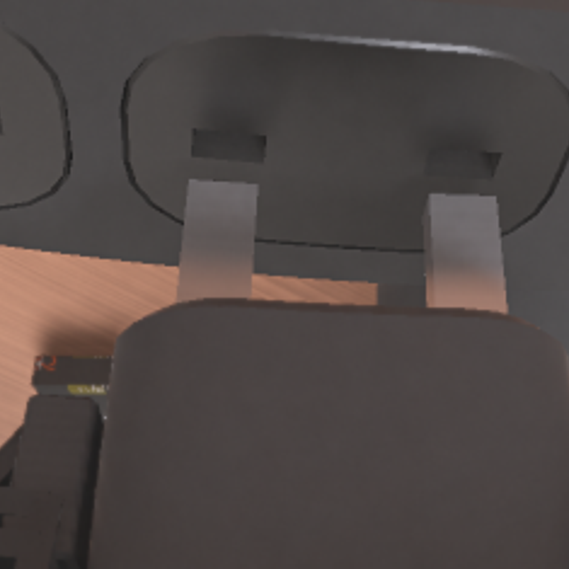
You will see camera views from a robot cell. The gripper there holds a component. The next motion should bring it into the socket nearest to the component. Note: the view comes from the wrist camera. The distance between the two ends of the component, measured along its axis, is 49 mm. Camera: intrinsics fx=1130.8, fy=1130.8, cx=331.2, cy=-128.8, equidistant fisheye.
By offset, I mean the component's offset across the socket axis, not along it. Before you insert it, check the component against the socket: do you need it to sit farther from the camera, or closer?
Closer
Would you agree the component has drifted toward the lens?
No
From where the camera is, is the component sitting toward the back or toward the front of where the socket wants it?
back
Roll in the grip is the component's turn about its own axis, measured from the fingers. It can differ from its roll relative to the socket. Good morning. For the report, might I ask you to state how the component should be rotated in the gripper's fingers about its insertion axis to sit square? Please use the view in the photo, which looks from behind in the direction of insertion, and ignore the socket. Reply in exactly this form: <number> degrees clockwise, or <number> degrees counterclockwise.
5 degrees counterclockwise
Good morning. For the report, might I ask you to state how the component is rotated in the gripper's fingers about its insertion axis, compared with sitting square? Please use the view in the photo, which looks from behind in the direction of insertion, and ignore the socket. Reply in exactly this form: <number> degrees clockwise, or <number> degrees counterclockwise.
5 degrees clockwise
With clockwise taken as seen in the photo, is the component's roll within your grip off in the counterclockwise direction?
No
